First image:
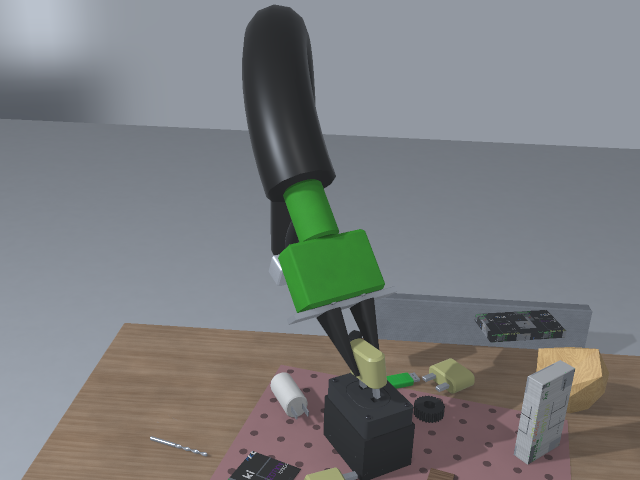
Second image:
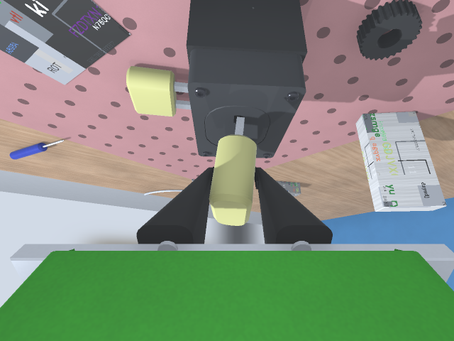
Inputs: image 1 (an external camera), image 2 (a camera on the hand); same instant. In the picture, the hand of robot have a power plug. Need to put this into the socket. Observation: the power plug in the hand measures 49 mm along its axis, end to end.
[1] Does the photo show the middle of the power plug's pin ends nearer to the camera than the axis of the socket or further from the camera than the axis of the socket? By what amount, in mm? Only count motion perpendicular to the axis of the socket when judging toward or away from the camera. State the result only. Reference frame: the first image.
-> 1 mm further

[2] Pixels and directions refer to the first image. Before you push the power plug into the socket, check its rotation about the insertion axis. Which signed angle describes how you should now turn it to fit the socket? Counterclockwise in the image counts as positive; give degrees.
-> -4°

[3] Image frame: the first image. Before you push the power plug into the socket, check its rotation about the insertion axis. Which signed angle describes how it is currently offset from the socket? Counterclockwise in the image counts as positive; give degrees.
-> +4°

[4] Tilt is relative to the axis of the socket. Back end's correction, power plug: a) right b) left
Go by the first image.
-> a

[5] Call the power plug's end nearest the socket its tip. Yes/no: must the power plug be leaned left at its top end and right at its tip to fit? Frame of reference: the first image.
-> no

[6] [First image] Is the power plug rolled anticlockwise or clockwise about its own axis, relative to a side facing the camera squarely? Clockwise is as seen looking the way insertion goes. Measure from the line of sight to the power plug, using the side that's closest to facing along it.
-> anticlockwise
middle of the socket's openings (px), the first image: (368, 393)
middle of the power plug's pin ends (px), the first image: (369, 391)
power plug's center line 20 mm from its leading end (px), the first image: (368, 374)
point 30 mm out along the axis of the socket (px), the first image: (369, 367)
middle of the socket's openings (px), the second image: (236, 130)
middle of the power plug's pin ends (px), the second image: (240, 132)
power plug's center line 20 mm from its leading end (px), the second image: (236, 163)
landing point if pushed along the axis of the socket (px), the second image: (240, 130)
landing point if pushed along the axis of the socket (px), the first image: (369, 393)

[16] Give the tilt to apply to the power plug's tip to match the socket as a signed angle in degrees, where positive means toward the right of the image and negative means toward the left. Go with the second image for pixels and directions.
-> -6°

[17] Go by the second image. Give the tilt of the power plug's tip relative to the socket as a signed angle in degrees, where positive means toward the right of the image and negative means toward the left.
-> +6°

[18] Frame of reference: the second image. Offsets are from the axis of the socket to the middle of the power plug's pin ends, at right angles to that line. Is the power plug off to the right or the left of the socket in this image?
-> The right

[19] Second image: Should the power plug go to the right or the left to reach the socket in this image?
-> The left
